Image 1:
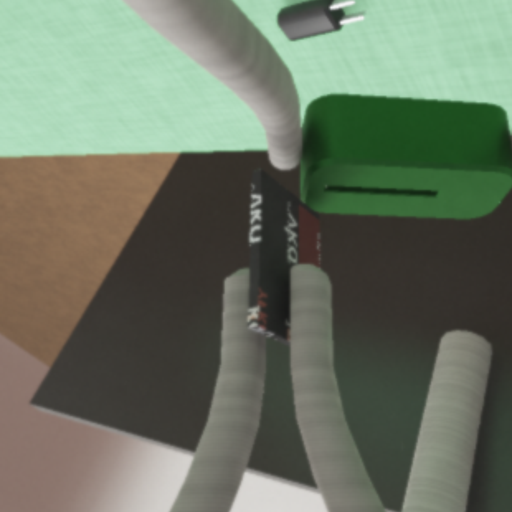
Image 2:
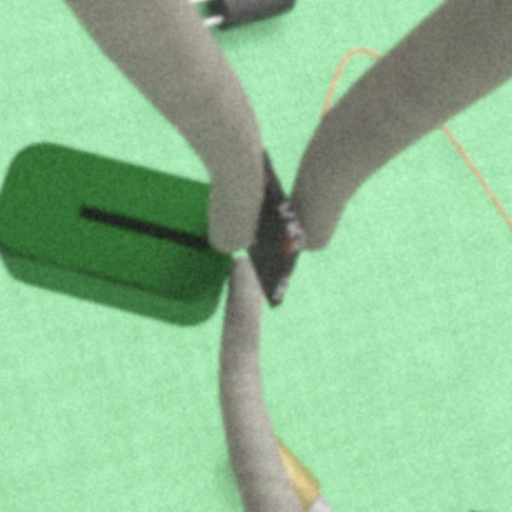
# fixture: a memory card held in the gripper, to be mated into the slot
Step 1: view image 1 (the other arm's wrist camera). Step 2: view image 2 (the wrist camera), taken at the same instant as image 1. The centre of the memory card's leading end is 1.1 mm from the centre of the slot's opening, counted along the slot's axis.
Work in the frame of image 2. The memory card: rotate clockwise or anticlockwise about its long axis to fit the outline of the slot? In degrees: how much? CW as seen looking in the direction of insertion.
Anticlockwise, 53.9°
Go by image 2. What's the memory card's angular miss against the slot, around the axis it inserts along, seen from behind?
53.9 degrees clockwise
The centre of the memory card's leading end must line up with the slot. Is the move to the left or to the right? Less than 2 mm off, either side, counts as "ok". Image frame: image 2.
Left
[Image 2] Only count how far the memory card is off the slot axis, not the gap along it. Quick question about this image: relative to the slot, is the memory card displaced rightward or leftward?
It's displaced rightward.
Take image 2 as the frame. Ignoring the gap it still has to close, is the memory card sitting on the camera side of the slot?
Yes
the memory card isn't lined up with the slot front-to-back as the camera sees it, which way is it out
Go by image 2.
forward, toward the camera
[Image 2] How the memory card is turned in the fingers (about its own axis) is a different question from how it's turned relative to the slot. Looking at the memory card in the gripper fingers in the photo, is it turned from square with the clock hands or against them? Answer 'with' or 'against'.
against
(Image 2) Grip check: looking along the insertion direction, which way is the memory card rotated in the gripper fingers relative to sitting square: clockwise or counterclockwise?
Counterclockwise
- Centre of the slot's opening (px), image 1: (382, 191)
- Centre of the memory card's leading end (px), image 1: (287, 193)
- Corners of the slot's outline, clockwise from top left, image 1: (326, 186), (439, 191), (436, 196), (324, 191)
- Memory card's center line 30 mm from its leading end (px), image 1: (287, 332)
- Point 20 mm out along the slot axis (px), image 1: (388, 279)
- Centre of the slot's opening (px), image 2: (143, 227)
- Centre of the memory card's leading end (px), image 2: (250, 249)
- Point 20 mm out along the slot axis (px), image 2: (141, 179)
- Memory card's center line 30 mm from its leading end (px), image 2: (267, 176)
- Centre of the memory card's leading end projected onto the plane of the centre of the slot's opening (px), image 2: (250, 251)
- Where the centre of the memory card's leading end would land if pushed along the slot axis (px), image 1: (287, 188)
